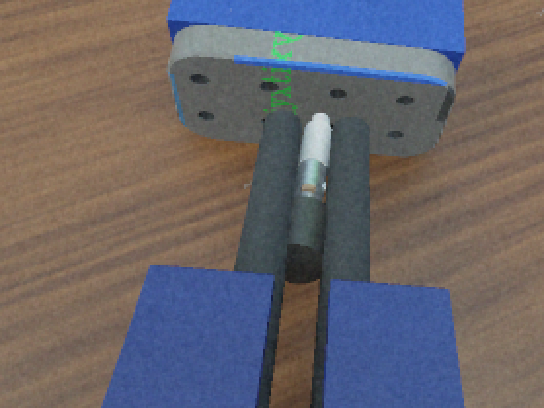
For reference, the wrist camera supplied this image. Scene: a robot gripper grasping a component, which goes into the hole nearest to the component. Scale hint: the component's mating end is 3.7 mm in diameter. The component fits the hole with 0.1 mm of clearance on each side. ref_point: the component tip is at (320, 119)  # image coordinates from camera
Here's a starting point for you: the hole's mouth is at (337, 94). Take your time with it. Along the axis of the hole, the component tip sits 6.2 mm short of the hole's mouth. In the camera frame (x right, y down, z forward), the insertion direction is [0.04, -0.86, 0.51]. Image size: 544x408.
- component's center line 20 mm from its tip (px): (311, 177)
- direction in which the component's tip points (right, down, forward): [0.04, -0.61, 0.79]
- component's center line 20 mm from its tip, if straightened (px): (313, 198)
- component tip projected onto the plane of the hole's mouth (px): (322, 96)
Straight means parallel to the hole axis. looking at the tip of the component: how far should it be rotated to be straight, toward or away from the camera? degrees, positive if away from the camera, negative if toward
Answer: -22°
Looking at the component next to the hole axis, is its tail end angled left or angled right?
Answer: left
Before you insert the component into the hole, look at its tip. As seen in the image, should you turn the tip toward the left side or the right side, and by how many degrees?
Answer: The left side, 2 degrees
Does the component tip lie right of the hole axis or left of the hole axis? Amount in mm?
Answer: 3.4 mm left
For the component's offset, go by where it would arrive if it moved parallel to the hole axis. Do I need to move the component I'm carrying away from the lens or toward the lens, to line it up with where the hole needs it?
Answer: I need to move it toward the lens.
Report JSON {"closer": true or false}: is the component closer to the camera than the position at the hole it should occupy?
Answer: {"closer": false}
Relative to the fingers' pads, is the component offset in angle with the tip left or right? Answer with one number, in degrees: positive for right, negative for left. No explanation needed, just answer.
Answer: 2
